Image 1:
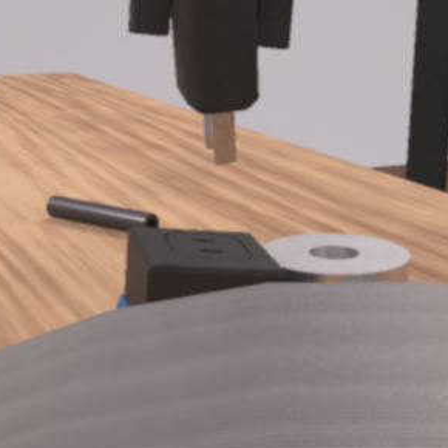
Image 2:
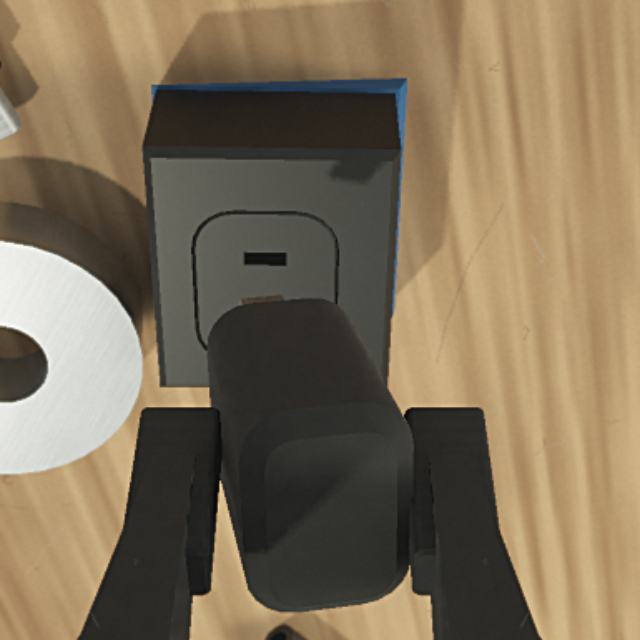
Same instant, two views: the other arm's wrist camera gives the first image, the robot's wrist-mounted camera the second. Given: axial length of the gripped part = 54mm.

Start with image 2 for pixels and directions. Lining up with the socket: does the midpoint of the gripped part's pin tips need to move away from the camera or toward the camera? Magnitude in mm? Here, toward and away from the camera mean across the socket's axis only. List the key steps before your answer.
Image 2: tip at (262, 339), socket at (265, 290)
Image 1: tip at (220, 155), socket at (207, 245)
Let g be the gap along the axis, d the offset away from image 2's camera, and s the offset to the right in image 2
s ≈ 0.0 mm
In image 2 it looks 7.4 mm out along the axis: 0.53 g + 0.85 d = 7.4
In image 1 it looks 26.5 mm out along the axis: 0.97 g + 0.24 d - 0.04 s = 26.5
Solving: g = 29.8 mm, d = -9.8 mm
Answer: away, 9.8 mm
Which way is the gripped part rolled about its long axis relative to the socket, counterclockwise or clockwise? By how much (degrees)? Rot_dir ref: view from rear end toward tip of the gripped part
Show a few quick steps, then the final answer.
Across its tip, its midline runs from (242, 341) to (283, 337)
Matched to the socket, that would run from (242, 341) to (283, 338)
So it's rolled about 1° counterclockwise
Answer: counterclockwise, 1 degree
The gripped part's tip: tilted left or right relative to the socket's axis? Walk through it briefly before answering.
Tip at (262, 339)
50 mm back along its center line: (326, 506)
If it were straight, that would be at (247, 573)
The difference has a component of 72.8 px right
At about 8.41 px/mm, that's 72.8 / 8.41 = 8.7 mm
Its rear end leans asin(8.7 / 50) = 10° that way, so its tip points left
Answer: left
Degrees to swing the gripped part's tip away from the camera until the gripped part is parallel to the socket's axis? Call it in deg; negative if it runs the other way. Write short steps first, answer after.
Tip at (262, 339)
50 mm back along its center line: (326, 506)
If it were straight, that would be at (247, 573)
The difference has a component of 61.7 px toward the camera
At about 6.19 px/mm, that's 61.7 / 6.19 = 10.0 mm
Its rear end leans asin(10.0 / 50) = 12° that way, so its tip points away from the camera
Answer: -12
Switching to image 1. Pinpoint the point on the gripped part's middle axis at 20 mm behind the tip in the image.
(216, 87)
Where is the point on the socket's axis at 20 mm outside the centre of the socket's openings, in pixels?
(213, 182)
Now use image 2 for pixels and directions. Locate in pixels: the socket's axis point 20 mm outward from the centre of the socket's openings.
(261, 356)
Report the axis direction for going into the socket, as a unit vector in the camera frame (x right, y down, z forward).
[0.00, -0.61, 0.79]
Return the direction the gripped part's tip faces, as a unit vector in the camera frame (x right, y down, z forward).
[-0.19, -0.44, 0.88]
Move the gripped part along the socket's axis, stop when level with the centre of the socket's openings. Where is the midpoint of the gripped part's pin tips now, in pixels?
(269, 240)
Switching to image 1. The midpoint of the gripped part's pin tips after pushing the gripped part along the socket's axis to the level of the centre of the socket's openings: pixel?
(211, 254)
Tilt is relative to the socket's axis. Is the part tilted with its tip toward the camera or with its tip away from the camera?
It's tilted 13° with its tip away from the camera.
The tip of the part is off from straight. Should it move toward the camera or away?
toward
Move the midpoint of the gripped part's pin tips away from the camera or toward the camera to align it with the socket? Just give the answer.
away
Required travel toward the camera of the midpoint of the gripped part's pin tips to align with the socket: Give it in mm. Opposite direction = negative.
-10.0
